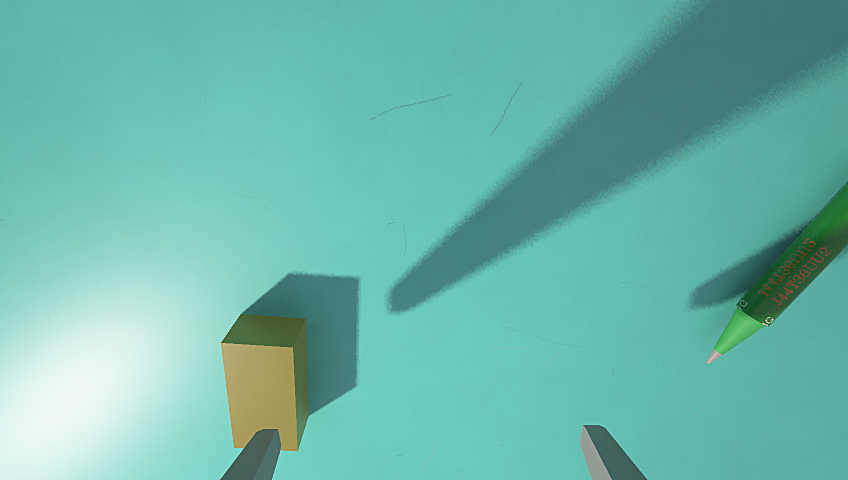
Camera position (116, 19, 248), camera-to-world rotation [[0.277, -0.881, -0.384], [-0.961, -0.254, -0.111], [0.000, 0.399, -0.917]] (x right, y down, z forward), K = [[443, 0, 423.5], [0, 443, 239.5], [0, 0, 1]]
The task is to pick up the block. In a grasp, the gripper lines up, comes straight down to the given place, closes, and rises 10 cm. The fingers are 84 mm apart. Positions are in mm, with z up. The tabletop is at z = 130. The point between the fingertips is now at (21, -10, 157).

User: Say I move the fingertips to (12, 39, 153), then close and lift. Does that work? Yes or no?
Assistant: No
